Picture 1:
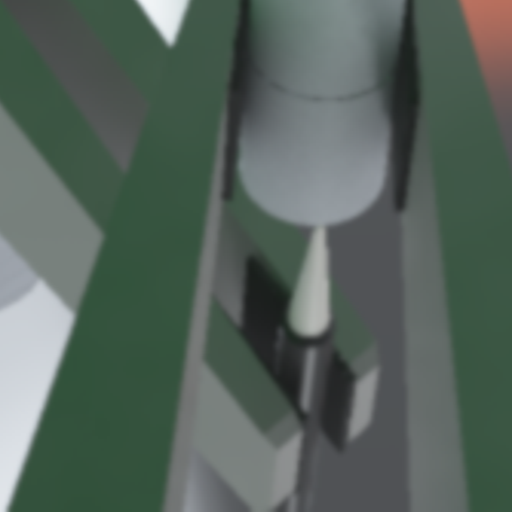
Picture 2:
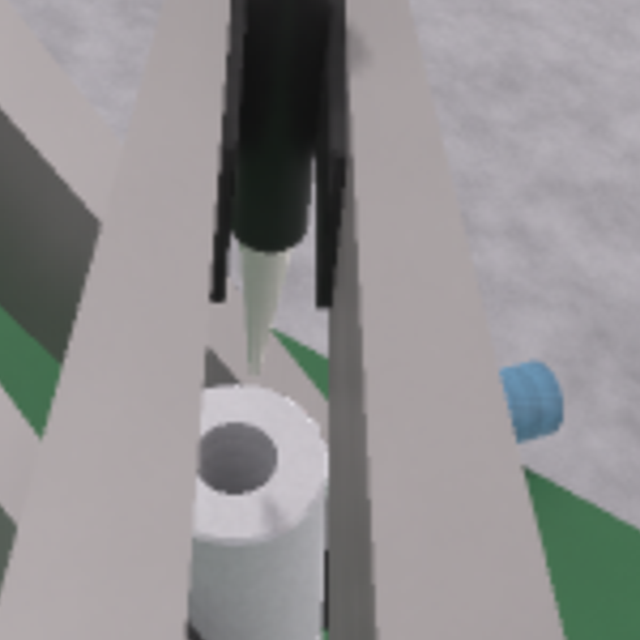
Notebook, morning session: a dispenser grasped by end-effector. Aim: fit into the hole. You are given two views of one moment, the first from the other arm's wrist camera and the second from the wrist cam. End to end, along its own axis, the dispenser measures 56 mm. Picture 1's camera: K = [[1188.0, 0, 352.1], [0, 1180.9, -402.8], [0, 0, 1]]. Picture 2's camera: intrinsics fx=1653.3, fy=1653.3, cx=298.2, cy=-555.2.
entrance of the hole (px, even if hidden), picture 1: (311, 169)
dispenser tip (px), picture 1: (320, 225)
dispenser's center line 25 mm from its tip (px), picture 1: (303, 357)
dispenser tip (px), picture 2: (254, 371)
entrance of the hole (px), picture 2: (235, 457)
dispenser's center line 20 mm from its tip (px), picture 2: (269, 202)
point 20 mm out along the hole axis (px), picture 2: (239, 280)
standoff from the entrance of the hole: 0.0091 m
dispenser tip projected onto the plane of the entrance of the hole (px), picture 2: (252, 451)
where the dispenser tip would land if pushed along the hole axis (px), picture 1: (325, 166)

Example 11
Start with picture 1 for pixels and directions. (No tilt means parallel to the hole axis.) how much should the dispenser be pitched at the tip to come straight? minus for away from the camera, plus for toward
-5.1°

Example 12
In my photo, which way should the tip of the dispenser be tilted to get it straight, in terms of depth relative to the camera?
Away from the camera

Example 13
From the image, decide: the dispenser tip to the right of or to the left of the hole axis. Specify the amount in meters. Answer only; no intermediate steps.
0.0017 m right

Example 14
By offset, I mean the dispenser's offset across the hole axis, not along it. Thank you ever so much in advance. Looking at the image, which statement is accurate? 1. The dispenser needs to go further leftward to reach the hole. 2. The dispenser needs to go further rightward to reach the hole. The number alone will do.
1

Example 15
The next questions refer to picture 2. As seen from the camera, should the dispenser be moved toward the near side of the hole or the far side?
near

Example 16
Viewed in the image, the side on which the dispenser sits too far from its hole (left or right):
Right

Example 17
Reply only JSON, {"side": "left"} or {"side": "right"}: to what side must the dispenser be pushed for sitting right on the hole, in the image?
{"side": "left"}
